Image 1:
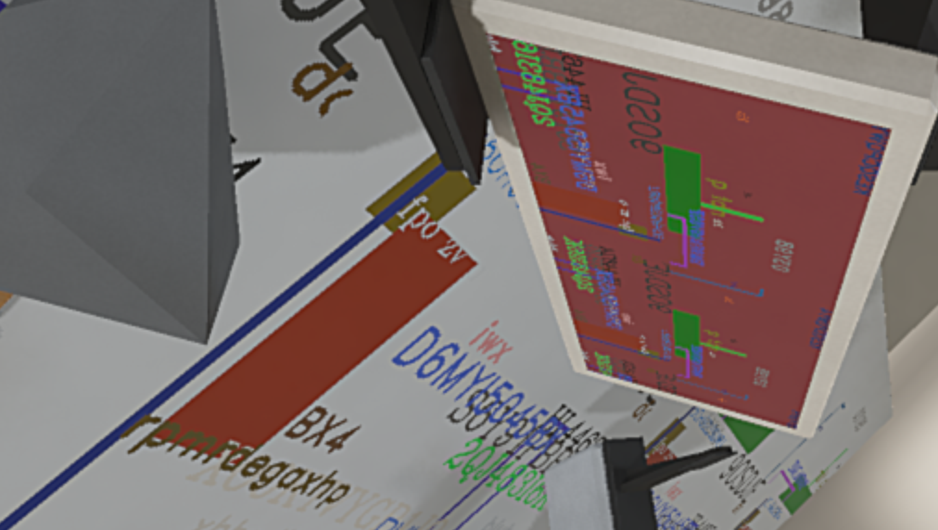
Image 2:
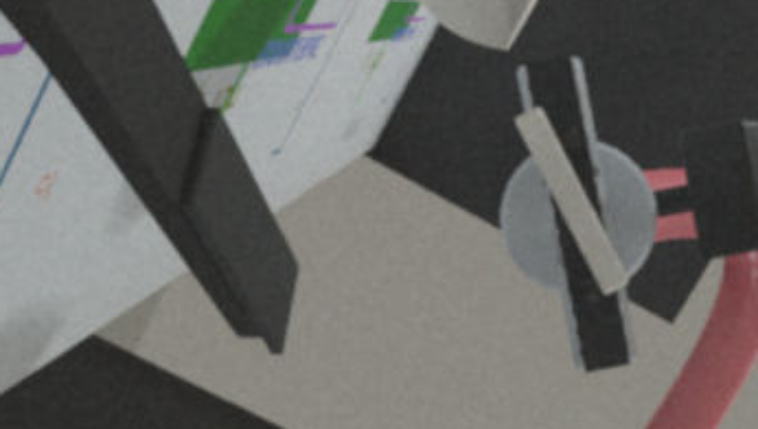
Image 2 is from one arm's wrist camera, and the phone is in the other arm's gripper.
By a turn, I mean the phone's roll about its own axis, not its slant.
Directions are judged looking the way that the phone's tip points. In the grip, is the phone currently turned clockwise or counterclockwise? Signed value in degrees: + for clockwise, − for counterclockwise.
16
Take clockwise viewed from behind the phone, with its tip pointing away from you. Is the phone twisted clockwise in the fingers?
yes
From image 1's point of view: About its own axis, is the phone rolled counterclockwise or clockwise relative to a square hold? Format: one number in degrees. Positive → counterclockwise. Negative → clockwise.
-16
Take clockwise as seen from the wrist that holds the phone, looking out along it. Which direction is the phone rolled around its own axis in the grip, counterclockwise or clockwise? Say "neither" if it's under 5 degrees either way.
clockwise
